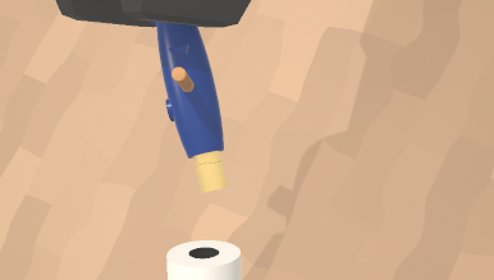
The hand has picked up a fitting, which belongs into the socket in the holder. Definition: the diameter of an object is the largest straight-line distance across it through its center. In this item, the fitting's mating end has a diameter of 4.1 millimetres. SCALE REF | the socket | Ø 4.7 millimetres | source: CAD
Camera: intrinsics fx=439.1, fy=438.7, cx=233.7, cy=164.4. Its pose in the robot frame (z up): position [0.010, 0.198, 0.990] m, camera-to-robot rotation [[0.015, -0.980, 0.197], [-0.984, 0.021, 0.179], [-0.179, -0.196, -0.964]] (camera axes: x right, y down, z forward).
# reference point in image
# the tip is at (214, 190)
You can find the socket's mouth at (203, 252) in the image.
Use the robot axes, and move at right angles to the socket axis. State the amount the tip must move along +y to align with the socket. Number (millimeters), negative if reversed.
+2

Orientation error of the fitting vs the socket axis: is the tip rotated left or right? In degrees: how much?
right, 11 degrees

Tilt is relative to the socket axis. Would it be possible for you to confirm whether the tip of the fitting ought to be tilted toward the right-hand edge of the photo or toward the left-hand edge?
It ought to be tilted toward the left-hand edge.

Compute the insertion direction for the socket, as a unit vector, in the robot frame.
[-0.93, 0.03, -0.36]

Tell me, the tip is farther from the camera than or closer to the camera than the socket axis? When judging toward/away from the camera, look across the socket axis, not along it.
farther

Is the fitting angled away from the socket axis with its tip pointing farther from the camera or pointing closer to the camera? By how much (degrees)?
closer, 13 degrees

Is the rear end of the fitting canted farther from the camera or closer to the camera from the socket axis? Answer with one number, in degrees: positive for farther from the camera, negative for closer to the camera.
+13

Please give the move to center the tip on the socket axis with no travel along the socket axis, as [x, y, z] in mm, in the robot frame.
[-0.6, 1.5, 1.6]

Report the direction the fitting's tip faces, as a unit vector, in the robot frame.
[-0.96, -0.21, -0.19]
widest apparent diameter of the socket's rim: 31 px
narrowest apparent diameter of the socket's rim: 11 px
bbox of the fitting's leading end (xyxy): [201, 187, 227, 193]
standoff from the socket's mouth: 9 mm
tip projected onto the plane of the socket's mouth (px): (216, 249)
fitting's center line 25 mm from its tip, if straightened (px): (210, 18)
